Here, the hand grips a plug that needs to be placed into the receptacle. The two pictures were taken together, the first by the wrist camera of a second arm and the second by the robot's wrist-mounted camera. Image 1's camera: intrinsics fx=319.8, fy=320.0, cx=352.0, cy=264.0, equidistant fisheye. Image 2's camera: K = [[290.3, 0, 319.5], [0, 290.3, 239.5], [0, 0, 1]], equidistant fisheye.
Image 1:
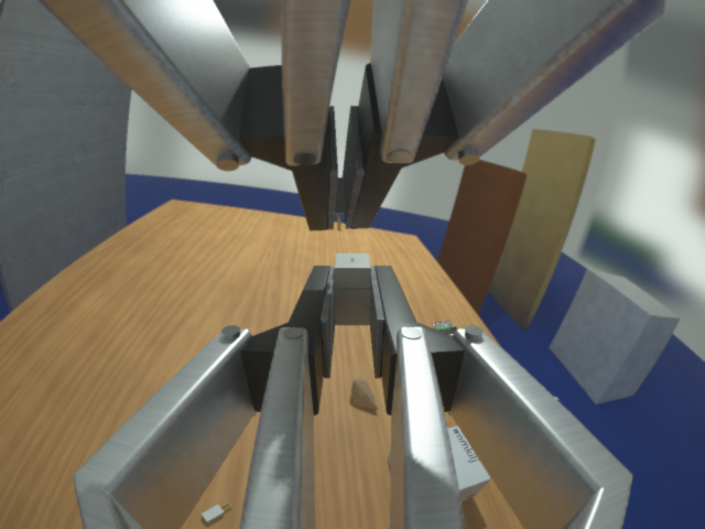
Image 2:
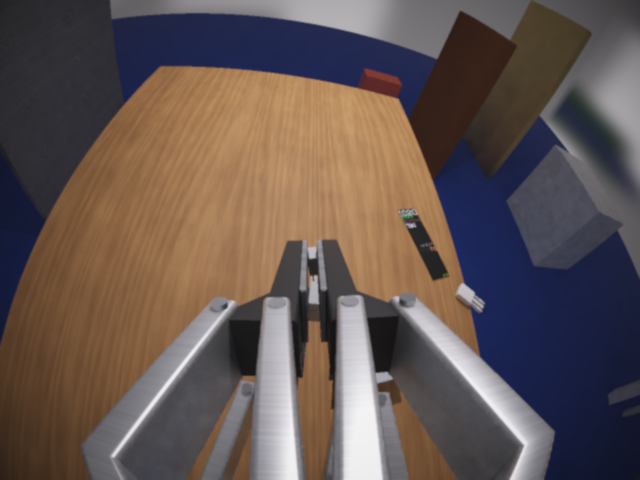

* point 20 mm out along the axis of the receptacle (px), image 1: (352, 206)

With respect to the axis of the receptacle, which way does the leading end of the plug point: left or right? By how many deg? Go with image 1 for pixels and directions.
1° right
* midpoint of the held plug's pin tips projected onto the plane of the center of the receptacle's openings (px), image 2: (312, 289)

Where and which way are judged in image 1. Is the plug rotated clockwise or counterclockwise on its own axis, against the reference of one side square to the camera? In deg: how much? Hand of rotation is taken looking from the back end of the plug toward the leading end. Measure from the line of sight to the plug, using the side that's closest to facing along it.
Hard to tell from this view: probably between 28° clockwise and 28° counterclockwise. A closer look or another angle would help.
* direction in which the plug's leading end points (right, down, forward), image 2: [-0.01, 0.64, 0.76]
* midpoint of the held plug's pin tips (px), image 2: (312, 278)
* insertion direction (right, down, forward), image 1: [0.00, 0.93, 0.37]
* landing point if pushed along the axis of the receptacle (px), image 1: (339, 259)

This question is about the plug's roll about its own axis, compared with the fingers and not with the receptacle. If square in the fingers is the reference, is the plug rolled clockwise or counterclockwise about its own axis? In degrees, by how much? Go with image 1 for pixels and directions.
Can't tell exactly from this view: somewhere between 23° clockwise and 17° counterclockwise. A closer look or another angle would help.
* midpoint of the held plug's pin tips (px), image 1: (339, 230)

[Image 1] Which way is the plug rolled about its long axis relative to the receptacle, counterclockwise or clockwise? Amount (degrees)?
Unclear from this view: probably between 1° clockwise and 38° counterclockwise. A closer look or another angle would help.
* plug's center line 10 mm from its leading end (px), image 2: (312, 265)

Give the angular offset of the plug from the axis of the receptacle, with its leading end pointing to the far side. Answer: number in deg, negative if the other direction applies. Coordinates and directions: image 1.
-3

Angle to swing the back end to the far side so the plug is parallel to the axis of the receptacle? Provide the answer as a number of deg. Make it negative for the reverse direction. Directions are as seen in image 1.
-3
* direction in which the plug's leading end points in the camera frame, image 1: [0.02, 0.95, 0.31]
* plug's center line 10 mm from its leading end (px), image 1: (338, 202)
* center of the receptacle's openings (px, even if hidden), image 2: (322, 290)
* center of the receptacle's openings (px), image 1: (352, 260)
